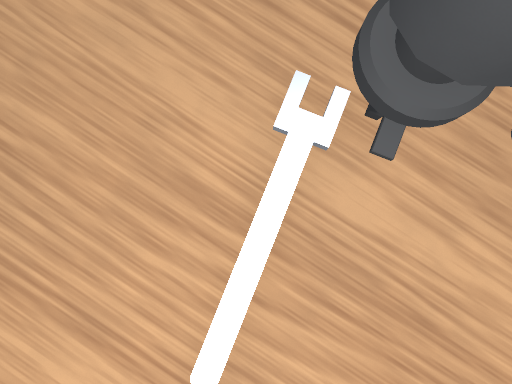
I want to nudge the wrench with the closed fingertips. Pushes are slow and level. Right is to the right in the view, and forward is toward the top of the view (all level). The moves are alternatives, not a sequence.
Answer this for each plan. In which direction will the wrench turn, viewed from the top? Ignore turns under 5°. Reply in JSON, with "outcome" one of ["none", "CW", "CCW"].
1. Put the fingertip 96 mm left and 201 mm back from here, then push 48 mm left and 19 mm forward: {"outcome": "CW"}
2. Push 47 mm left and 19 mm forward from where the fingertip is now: {"outcome": "CCW"}
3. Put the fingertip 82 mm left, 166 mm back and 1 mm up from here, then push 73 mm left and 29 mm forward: {"outcome": "CW"}
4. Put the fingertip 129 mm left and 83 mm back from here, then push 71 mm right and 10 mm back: {"outcome": "CCW"}
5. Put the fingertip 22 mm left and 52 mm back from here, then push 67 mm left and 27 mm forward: {"outcome": "CCW"}
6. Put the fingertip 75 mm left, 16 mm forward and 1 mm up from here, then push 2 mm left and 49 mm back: {"outcome": "none"}
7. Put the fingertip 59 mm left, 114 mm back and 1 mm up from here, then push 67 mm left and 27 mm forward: {"outcome": "CW"}
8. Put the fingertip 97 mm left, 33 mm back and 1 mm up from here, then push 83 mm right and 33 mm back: {"outcome": "CW"}
